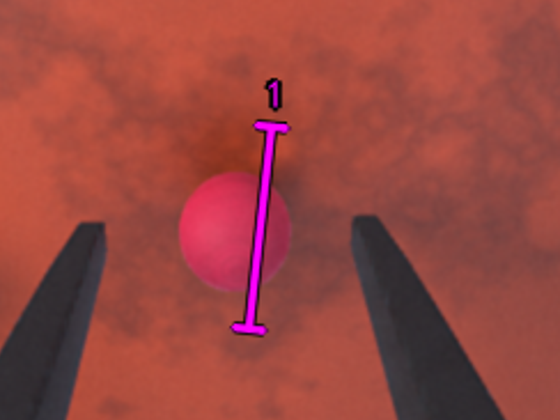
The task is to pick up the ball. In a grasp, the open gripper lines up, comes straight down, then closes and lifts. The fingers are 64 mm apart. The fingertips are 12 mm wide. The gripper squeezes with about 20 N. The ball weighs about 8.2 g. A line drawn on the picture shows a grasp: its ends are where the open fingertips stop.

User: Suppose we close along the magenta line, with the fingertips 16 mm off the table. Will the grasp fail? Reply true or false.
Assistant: false
